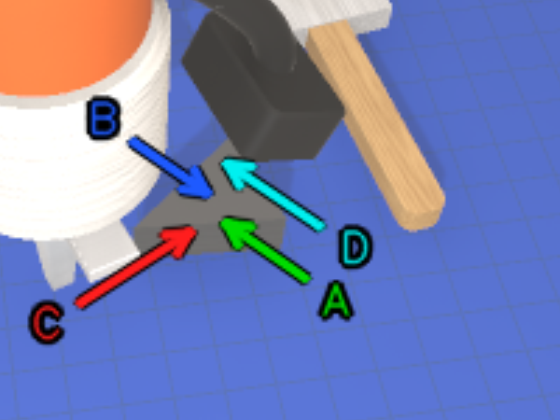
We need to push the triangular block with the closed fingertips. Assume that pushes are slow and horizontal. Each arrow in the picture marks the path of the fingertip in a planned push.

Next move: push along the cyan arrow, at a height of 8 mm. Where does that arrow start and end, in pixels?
From (320, 226) to (227, 163)

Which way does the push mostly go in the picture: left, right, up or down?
left

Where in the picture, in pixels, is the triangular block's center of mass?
(215, 209)

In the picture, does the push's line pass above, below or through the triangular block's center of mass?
Above it

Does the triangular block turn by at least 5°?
Yes.
